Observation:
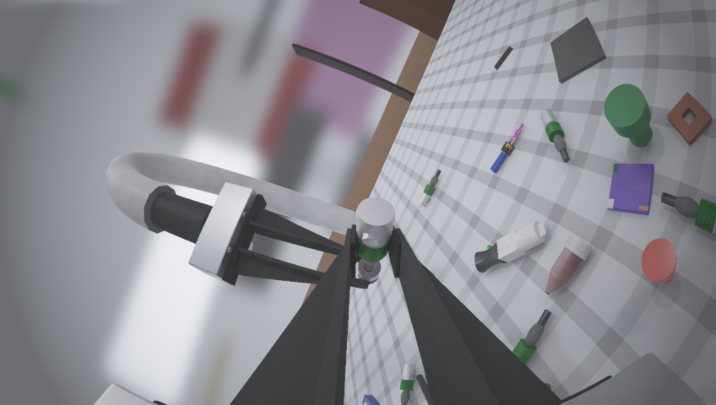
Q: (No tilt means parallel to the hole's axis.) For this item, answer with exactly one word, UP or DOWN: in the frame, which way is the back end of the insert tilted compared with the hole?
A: UP

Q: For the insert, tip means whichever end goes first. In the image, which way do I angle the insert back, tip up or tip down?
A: Tip up

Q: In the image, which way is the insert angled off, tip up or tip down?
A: Tip down

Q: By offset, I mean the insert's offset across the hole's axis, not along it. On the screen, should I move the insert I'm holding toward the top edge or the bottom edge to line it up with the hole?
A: top

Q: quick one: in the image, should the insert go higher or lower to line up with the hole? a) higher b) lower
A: a
